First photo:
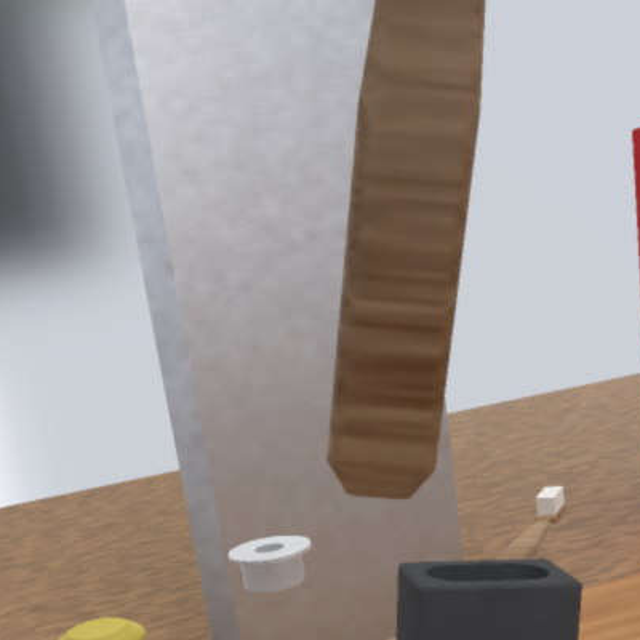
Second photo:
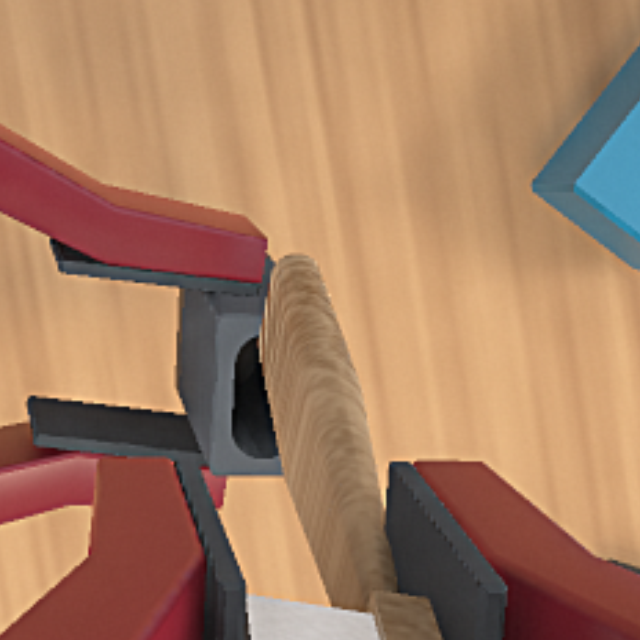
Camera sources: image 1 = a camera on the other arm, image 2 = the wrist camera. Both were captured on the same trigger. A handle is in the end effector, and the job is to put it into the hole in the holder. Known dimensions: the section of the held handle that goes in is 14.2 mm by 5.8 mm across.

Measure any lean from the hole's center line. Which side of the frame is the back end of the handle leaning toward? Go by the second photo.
Left
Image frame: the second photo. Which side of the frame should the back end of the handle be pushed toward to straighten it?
Right
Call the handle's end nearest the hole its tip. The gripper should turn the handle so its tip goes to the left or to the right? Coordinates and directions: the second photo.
So the tip goes to the left.
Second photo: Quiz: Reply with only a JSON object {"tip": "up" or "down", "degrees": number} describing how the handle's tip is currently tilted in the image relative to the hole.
{"tip": "up", "degrees": 4}
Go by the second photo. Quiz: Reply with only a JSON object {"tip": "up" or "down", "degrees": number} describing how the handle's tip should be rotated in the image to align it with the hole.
{"tip": "down", "degrees": 4}
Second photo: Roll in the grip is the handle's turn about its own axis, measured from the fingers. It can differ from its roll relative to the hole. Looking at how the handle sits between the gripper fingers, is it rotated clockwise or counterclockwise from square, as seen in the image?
Clockwise
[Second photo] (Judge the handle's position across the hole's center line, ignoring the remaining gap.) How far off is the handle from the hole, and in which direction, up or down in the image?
15.2 mm up
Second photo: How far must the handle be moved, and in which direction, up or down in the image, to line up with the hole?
15.2 mm down
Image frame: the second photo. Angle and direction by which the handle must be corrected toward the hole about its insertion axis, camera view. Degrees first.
7° counterclockwise
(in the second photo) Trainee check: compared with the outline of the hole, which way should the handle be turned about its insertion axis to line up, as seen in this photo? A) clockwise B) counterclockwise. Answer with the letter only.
B
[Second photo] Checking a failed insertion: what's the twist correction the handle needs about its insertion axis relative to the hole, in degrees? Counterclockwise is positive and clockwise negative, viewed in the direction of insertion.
7°
